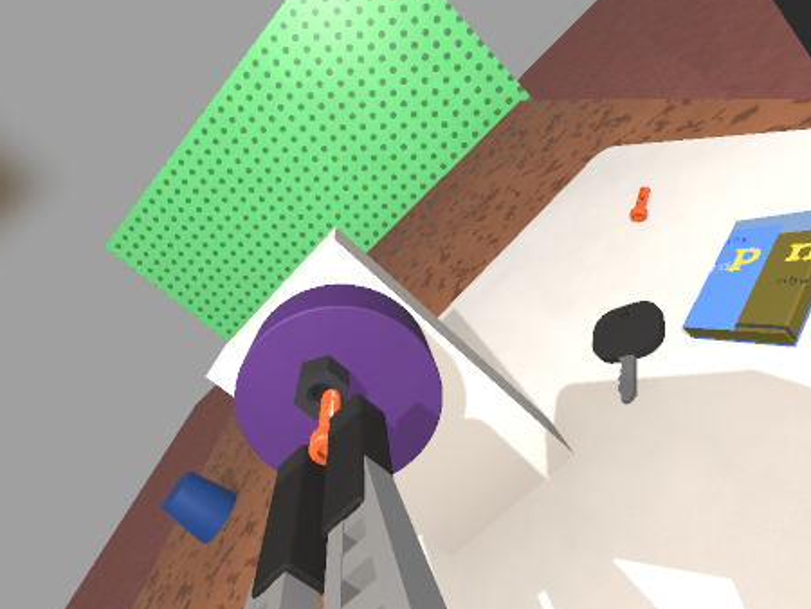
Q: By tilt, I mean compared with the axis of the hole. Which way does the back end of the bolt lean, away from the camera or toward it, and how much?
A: Toward the camera, 2 degrees.
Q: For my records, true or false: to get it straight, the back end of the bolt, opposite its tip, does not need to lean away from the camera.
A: False
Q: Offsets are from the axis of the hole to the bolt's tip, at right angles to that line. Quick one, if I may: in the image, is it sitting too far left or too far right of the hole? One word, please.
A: right
